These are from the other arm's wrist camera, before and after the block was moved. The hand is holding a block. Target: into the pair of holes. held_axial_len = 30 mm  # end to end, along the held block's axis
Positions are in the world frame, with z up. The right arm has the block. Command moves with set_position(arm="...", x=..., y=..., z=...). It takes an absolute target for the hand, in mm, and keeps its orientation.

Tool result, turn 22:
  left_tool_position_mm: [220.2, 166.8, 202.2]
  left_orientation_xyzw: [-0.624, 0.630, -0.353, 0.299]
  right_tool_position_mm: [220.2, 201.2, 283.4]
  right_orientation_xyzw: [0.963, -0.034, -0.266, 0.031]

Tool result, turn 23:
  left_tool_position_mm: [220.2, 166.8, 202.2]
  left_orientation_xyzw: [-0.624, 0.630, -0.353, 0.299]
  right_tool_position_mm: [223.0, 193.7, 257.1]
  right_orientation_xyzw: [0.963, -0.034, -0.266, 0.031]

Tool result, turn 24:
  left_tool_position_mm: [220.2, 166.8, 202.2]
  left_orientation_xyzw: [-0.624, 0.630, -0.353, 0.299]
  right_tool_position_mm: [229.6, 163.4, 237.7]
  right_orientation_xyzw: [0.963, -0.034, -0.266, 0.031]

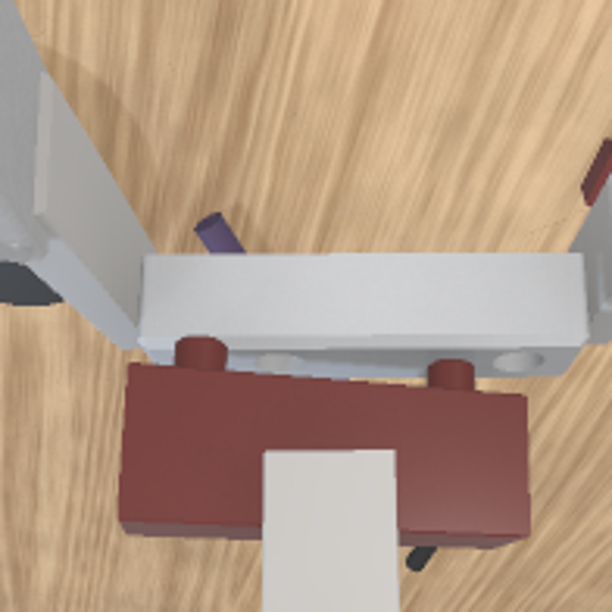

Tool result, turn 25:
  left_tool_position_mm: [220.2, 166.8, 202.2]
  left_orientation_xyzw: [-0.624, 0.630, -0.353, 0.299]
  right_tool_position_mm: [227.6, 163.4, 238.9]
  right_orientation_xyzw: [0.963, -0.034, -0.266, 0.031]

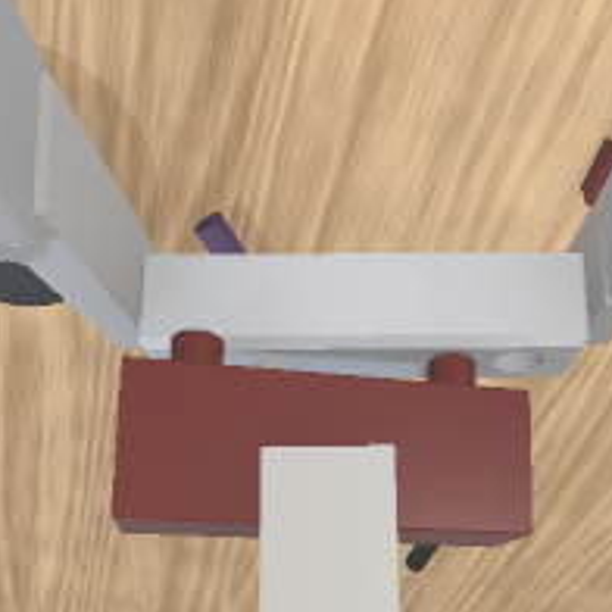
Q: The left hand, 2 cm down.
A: set_position(arm="left", x=220.2, y=166.8, z=182.2)
